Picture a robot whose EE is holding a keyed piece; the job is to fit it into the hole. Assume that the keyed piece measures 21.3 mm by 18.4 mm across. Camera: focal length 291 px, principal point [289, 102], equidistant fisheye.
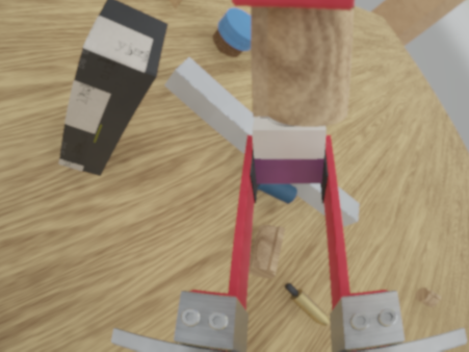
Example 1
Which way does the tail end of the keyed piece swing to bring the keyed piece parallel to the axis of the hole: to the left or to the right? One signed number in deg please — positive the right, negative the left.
0
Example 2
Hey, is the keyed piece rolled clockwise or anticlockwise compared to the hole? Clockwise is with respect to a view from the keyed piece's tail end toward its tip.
Anticlockwise
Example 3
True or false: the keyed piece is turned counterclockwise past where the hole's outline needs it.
True
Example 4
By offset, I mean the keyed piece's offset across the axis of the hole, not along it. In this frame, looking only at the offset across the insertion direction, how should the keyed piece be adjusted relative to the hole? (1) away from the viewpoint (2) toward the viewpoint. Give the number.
1
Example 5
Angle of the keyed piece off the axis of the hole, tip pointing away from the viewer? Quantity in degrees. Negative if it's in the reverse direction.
-9
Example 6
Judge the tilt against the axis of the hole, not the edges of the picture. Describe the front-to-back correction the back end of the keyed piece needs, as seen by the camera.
Leaning toward the camera
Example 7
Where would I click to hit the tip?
[306, 110]
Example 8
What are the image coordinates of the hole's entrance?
[289, 115]
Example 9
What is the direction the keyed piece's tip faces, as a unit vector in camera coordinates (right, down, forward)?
[-0.01, 0.95, 0.32]
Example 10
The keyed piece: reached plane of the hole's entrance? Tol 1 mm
No
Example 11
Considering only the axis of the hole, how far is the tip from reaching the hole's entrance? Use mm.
29.9 mm
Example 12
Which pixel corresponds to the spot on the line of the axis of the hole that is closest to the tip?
[289, 47]
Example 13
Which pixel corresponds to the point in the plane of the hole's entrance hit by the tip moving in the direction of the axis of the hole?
[303, 203]
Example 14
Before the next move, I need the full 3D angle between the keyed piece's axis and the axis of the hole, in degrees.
9°
